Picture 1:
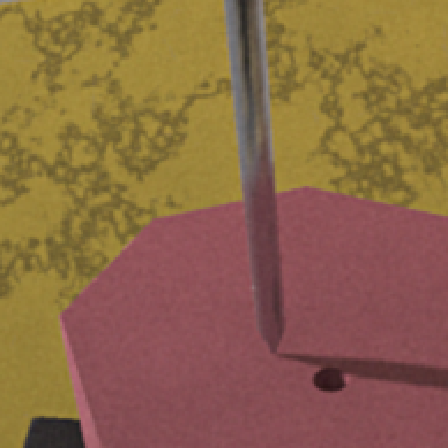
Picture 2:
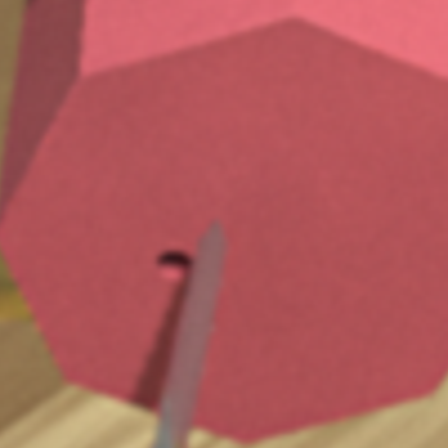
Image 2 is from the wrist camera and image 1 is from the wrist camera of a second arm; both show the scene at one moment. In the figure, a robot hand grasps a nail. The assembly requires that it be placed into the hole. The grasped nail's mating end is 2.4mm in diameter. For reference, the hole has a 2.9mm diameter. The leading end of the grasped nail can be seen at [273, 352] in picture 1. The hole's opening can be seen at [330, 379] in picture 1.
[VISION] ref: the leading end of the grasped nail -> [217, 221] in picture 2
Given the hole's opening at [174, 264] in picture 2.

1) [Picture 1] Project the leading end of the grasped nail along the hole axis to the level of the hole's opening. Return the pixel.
[273, 354]
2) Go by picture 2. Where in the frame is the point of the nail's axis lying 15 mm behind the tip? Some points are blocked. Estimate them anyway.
[193, 336]
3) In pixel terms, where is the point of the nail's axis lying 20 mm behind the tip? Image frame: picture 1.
[257, 172]
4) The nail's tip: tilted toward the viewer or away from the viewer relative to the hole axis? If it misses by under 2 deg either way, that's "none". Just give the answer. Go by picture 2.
away
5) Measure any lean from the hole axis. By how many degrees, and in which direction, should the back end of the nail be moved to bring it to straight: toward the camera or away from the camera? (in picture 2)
3°, away from the camera
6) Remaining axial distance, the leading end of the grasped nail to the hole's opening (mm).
0.2 mm
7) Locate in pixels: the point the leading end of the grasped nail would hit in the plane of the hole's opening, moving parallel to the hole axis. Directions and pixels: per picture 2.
[217, 219]
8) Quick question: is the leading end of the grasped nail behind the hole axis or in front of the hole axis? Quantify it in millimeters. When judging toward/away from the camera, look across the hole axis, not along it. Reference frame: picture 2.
in front, 4.4 mm
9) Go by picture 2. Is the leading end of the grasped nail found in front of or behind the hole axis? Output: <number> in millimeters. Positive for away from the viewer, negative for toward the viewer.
-4.4
